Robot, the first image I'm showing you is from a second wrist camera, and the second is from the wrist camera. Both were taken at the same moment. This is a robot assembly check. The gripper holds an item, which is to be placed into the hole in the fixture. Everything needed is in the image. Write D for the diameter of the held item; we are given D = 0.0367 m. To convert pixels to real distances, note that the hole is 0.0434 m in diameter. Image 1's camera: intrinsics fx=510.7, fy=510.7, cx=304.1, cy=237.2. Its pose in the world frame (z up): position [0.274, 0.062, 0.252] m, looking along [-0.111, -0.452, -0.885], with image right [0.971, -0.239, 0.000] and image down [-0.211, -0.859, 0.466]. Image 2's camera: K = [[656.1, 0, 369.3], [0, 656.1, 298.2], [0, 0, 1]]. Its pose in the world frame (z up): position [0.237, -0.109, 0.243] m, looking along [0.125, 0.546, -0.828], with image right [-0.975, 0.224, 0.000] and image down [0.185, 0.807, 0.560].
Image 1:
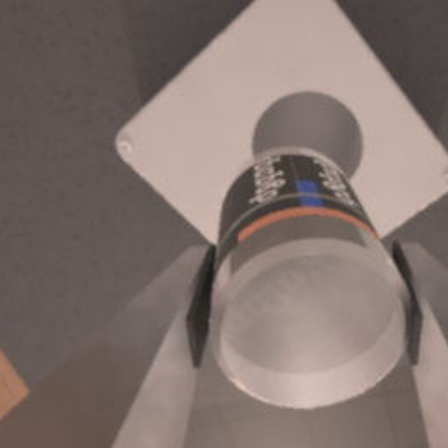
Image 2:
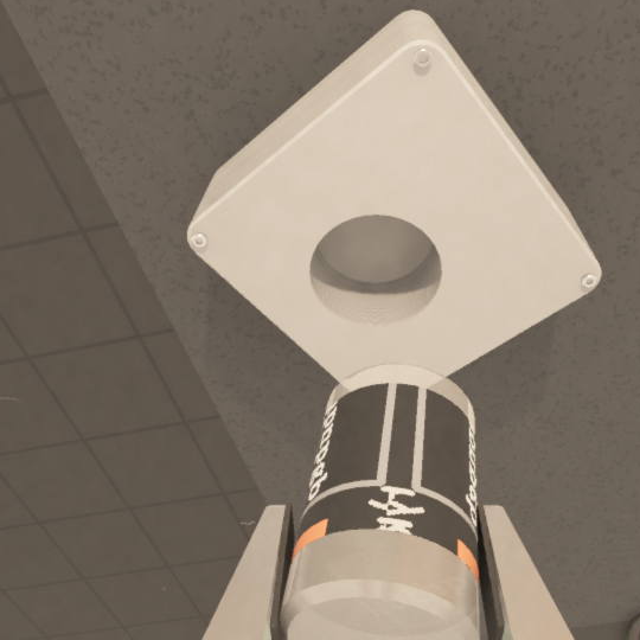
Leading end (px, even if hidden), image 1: (287, 209)
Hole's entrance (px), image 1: (307, 147)
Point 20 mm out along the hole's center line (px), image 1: (307, 165)
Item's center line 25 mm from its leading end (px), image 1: (296, 250)
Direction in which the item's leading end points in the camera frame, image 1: [-0.11, -0.44, 0.89]
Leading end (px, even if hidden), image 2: (400, 413)
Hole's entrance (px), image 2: (375, 274)
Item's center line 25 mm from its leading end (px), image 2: (392, 495)
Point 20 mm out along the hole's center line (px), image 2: (376, 309)
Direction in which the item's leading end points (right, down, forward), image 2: [0.11, -0.58, 0.81]
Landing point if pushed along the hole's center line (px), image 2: (393, 280)
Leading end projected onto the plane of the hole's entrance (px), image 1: (292, 142)

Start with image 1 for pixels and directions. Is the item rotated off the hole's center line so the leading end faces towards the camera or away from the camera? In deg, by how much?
Away, 2 degrees

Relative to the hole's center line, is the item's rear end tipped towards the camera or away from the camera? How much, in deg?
Towards, 2 degrees

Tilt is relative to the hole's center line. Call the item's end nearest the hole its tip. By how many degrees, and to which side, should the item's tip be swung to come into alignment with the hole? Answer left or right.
6 degrees, right

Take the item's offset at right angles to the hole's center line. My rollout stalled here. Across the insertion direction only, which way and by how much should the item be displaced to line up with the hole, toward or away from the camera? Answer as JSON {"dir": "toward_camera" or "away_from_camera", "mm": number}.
{"dir": "away_from_camera", "mm": 2.2}

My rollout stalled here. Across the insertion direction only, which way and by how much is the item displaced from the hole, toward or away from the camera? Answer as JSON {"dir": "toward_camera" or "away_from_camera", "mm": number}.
{"dir": "toward_camera", "mm": 2.2}

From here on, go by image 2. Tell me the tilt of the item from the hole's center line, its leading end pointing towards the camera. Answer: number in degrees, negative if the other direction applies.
1

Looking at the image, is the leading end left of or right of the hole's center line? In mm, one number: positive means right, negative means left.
5.7

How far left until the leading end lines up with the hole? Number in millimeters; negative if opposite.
5.7
